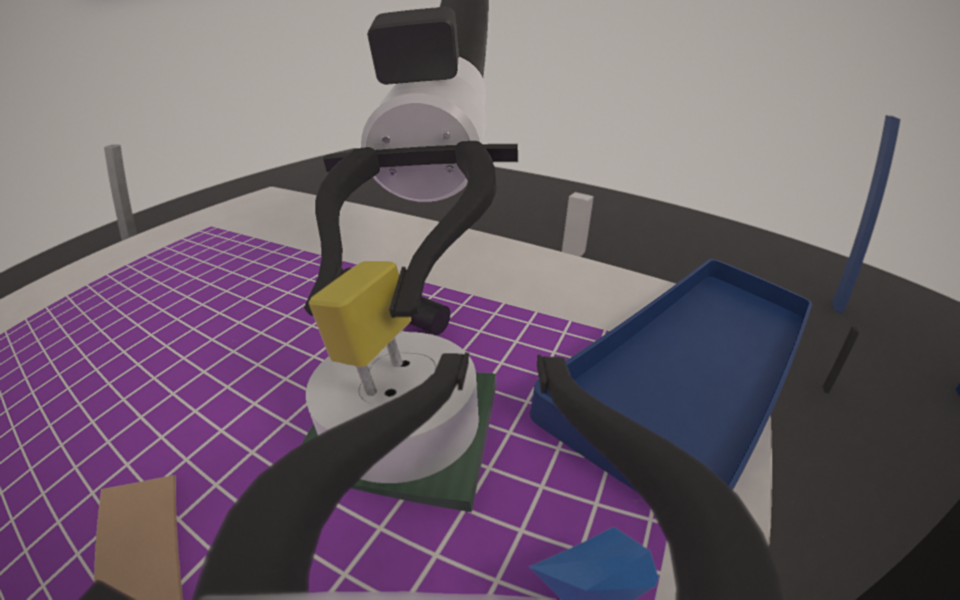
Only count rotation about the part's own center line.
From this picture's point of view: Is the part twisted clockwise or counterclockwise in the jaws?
clockwise

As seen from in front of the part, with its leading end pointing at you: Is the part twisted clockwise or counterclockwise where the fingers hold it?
counterclockwise

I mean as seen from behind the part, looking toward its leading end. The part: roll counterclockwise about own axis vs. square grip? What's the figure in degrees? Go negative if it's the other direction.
-20

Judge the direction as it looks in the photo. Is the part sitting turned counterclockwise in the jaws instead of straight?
no
